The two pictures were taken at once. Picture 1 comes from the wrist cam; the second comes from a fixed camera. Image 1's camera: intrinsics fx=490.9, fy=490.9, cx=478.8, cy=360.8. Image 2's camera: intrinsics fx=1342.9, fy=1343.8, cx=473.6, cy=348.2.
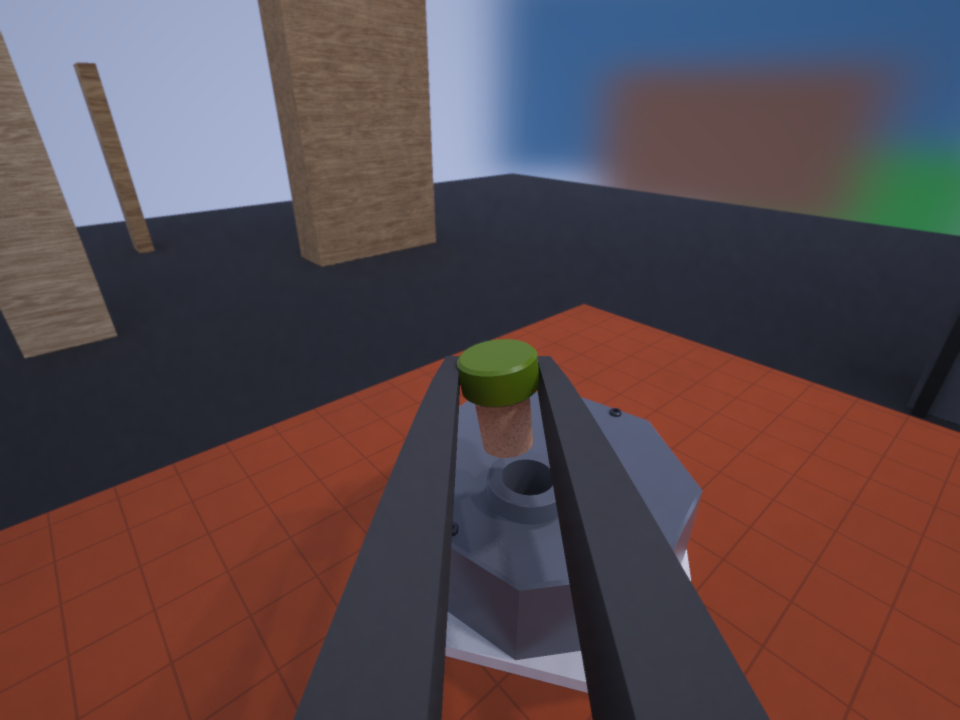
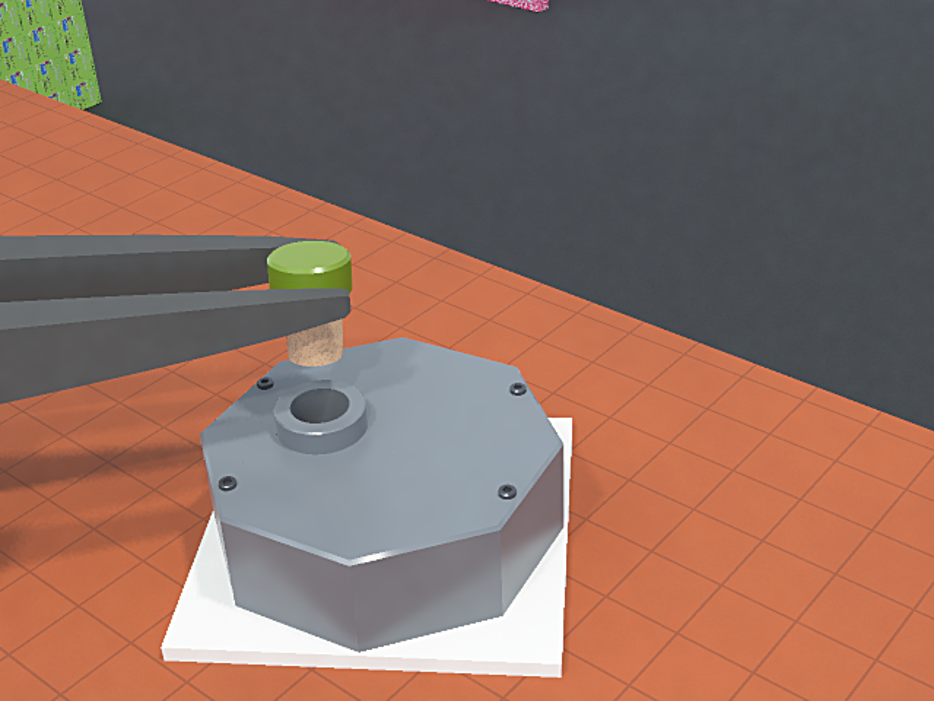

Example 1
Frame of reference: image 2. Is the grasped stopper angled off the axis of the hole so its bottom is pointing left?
Yes
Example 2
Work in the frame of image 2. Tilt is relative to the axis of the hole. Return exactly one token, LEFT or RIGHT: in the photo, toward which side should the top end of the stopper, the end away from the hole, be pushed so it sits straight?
LEFT
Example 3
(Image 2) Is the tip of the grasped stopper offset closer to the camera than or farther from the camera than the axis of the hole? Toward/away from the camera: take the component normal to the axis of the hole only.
Farther
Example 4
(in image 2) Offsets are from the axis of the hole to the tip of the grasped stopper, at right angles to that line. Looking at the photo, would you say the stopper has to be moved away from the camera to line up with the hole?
No
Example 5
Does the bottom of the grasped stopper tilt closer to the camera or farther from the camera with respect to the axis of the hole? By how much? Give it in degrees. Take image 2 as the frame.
8 degrees closer
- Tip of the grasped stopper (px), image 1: [507, 442]
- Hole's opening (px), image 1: [527, 476]
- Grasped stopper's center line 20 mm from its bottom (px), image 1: [500, 385]
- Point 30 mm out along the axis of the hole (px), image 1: [532, 396]
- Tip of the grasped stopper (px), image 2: [315, 354]
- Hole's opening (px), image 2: [319, 405]
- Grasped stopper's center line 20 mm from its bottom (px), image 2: [311, 289]
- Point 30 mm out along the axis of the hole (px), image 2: [308, 316]
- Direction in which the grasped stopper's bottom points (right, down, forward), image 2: [0.01, 0.90, 0.43]
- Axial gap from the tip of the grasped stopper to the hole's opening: 13.0 mm
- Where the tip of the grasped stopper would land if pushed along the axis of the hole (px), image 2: [320, 391]
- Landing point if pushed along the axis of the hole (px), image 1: [506, 475]
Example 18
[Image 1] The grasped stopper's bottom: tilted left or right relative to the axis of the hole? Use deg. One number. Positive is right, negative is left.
8
